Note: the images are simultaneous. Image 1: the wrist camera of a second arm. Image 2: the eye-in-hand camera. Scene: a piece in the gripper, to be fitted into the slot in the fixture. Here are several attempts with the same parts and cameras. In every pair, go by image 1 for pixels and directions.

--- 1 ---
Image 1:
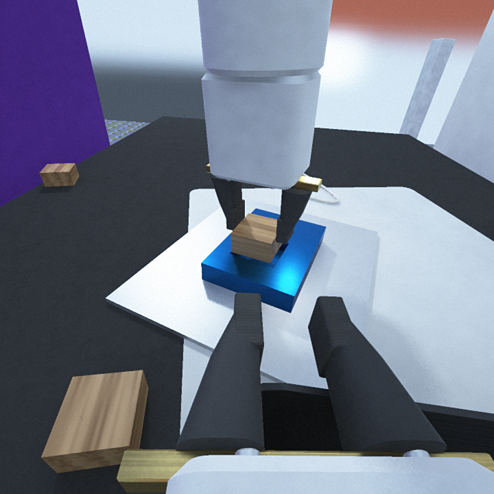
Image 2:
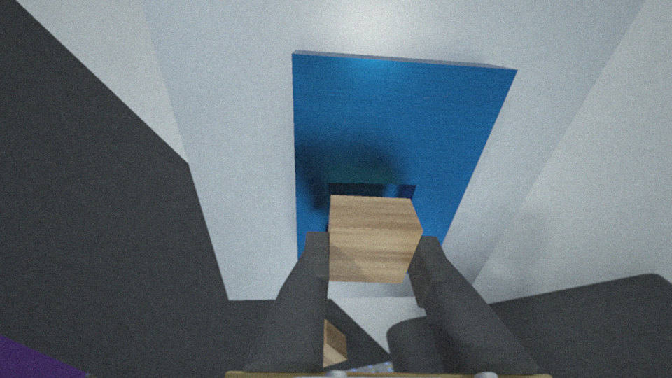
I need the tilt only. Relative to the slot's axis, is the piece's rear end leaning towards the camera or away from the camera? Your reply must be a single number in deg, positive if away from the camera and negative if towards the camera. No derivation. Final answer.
-2.4
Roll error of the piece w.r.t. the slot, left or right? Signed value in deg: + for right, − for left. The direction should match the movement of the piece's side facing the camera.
0.0
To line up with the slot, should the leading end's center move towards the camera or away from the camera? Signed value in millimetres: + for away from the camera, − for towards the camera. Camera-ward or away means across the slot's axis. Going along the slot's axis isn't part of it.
1

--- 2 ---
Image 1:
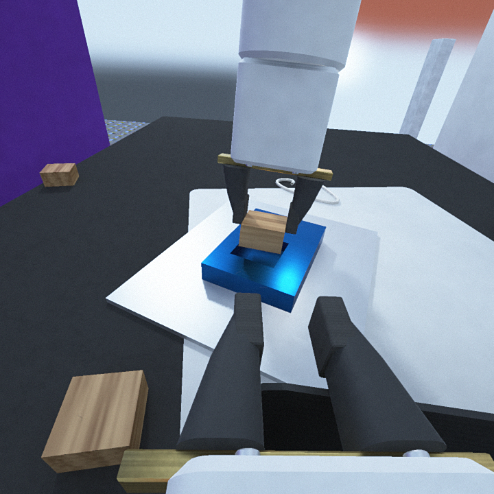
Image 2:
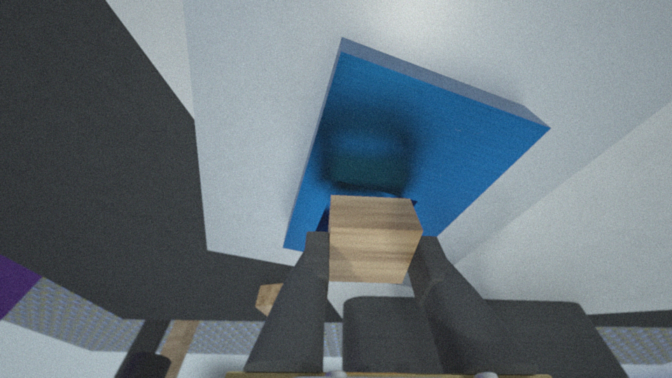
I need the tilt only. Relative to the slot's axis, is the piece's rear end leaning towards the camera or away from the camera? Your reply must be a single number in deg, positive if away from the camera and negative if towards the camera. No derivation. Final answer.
6.9
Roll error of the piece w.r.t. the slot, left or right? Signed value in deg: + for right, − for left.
13.7
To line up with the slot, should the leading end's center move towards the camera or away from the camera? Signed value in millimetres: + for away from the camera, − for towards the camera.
-2

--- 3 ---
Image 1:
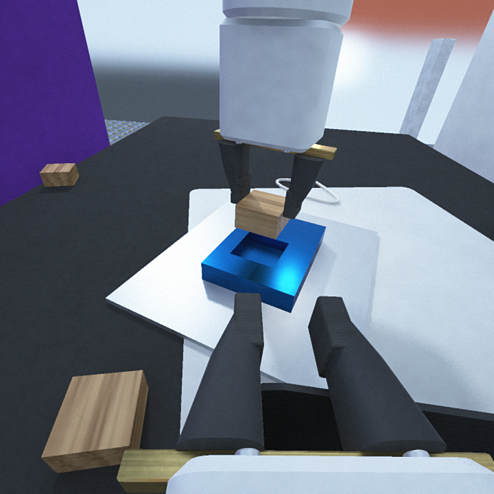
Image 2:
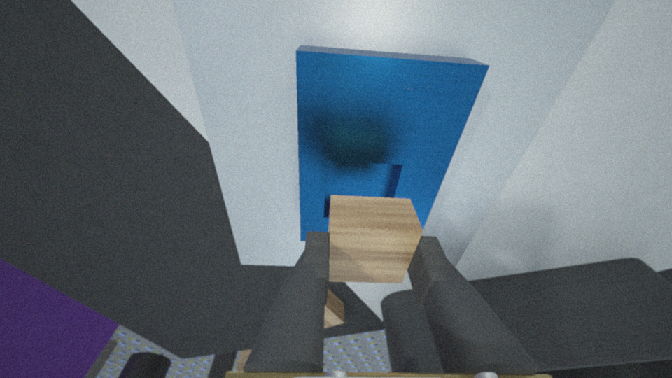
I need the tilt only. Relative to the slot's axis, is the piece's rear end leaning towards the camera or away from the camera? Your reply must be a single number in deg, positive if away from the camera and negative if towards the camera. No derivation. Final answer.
0.0
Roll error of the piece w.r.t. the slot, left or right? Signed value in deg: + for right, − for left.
0.0
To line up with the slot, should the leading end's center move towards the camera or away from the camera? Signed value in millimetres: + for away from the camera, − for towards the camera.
0
